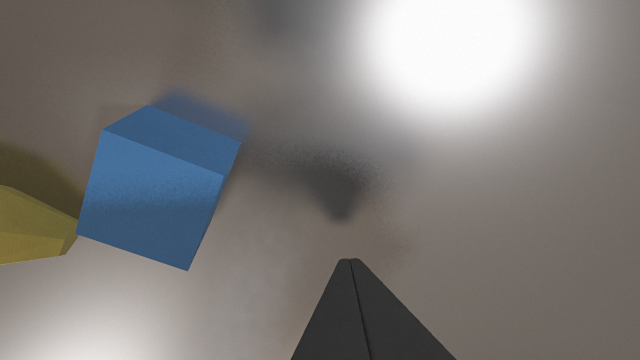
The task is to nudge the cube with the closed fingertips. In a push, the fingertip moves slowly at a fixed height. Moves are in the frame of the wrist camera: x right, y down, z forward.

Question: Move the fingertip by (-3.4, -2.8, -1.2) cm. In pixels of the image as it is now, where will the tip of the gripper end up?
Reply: (219, 164)

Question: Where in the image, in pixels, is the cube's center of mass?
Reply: (166, 183)

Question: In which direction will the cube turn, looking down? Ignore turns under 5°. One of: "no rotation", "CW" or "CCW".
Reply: CCW
